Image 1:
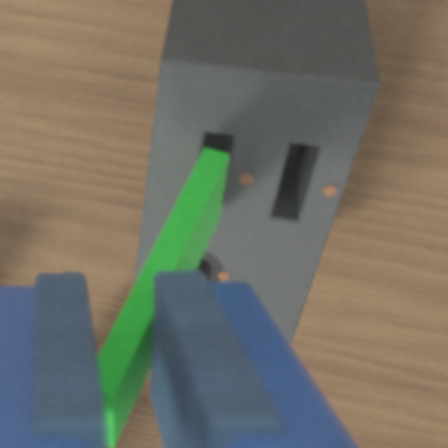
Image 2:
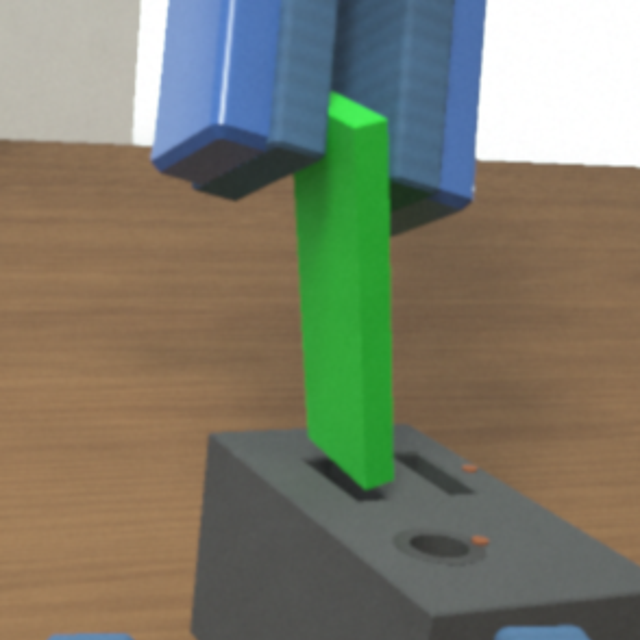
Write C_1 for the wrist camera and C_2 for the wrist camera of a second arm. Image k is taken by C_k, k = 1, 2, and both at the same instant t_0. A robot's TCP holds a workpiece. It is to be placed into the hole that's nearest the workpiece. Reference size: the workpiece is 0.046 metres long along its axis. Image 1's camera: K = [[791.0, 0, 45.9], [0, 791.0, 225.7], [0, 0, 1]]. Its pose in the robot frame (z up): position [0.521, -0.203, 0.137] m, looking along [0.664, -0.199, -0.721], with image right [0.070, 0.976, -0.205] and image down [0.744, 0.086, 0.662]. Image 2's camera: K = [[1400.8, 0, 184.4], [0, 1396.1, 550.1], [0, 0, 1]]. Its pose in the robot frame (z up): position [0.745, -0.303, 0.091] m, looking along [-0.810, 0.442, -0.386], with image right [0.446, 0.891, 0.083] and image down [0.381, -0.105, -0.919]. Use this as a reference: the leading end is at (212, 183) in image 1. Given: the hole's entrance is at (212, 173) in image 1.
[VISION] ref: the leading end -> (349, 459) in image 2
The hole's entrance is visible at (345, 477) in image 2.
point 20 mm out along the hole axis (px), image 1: (205, 256)
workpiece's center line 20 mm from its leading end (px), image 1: (169, 272)
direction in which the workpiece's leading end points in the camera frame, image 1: [0.44, -0.70, 0.57]
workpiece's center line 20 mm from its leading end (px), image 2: (344, 318)
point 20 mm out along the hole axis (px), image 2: (366, 326)
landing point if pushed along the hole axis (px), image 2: (347, 477)
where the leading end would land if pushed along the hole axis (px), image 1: (213, 174)
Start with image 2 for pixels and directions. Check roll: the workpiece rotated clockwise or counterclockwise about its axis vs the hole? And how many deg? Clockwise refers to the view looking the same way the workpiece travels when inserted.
2 deg counterclockwise
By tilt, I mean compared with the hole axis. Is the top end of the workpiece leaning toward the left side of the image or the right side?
Left side
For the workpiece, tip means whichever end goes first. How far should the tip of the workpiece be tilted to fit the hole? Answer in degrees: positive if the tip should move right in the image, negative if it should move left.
-8°
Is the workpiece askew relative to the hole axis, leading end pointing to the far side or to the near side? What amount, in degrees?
14 deg to the far side
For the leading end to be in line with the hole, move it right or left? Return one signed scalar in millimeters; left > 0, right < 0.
0.2
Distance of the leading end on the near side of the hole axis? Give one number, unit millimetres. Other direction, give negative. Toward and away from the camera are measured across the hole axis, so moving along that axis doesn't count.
-0.1
